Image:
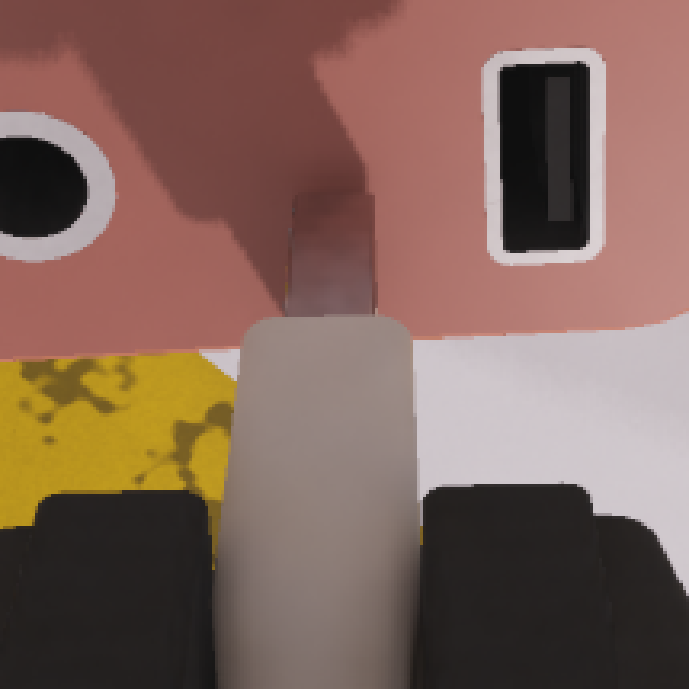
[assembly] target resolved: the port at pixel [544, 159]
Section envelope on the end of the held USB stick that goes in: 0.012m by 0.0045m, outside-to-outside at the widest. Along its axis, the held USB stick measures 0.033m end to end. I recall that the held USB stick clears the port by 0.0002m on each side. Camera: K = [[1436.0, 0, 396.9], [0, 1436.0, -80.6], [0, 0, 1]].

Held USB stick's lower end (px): [336, 279]
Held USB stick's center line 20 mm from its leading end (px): [326, 570]
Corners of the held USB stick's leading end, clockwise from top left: [293, 192], [374, 190], [378, 360], [301, 362]
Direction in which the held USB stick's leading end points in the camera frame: [-0.02, -0.42, 0.91]
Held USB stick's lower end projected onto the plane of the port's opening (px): [337, 266]
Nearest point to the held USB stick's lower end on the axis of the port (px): [546, 171]

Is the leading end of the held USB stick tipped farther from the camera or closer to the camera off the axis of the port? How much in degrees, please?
0°

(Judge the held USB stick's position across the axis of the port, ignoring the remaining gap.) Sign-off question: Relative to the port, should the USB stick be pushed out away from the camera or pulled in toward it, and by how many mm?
In toward the camera, 6.4 mm

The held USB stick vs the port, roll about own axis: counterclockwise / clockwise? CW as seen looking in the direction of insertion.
Clockwise

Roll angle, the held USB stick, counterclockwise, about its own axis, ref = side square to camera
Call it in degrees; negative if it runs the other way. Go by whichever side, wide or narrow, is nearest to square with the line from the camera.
3
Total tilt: 0°
